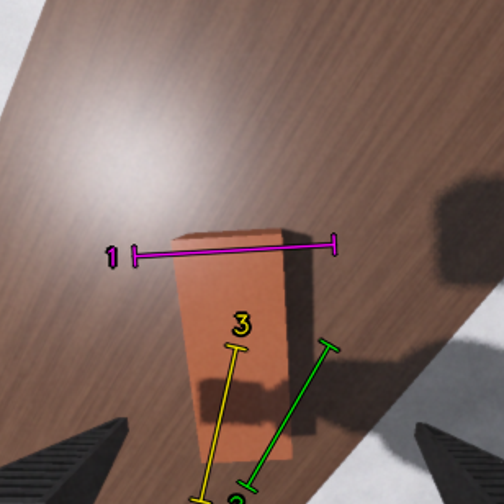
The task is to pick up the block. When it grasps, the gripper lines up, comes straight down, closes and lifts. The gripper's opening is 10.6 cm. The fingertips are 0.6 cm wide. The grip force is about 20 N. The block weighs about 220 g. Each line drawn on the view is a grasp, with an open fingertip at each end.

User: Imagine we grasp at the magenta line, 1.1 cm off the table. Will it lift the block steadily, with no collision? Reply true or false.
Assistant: true
